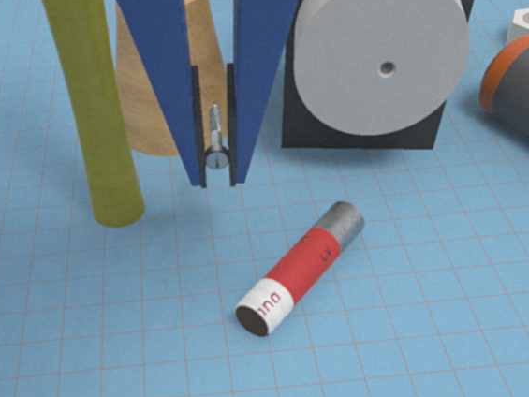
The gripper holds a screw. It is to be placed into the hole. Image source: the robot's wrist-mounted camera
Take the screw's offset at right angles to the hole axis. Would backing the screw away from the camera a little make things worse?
Yes
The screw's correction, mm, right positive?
42.9 mm
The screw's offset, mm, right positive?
-42.9 mm
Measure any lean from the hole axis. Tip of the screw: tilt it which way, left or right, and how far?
7° to the right
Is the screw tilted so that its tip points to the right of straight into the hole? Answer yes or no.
no
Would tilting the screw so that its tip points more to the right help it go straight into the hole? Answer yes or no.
yes
